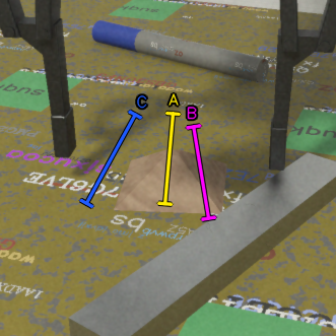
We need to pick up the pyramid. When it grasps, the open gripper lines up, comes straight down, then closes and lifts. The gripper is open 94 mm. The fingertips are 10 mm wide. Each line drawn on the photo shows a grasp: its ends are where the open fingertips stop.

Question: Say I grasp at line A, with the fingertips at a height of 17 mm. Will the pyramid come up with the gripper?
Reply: No.
